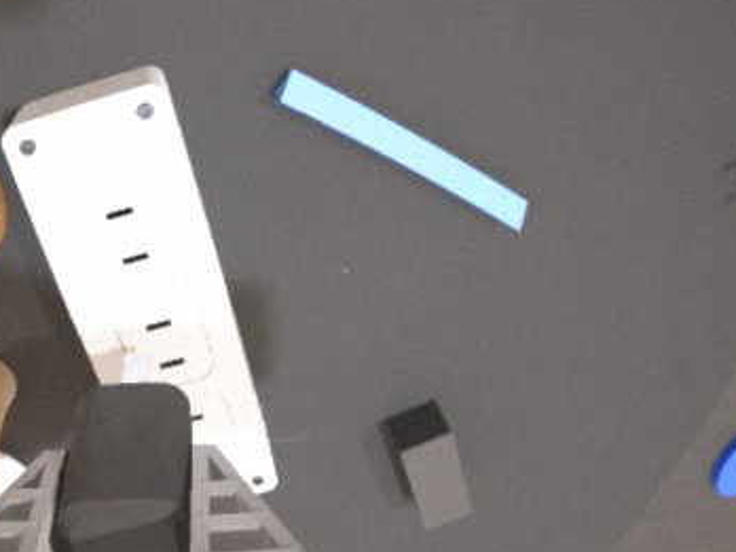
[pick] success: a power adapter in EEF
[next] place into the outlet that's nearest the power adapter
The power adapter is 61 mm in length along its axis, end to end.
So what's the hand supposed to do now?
Tilt the power adapter's back end 3° right, pivoting on its tip. Roll it 11° counterclockwise, as seen from its back end. Move the power adapter 6.5 mm right and 4.7 mm to the near side. Then guide it straight in.
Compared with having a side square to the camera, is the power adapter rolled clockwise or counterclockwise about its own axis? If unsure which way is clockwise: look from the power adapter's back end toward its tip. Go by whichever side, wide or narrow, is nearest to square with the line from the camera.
Counterclockwise
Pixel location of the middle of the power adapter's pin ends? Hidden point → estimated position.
(141, 374)
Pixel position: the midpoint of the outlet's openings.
(165, 344)
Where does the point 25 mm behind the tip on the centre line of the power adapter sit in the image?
(135, 436)
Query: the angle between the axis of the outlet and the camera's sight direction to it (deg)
33
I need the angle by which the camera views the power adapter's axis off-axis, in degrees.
36
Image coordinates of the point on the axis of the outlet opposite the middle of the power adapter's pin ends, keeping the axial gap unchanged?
(166, 358)
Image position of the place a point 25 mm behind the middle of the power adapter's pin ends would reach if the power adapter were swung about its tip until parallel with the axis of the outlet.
(141, 436)
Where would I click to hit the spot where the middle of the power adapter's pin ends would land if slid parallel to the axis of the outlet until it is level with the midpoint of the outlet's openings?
(141, 359)
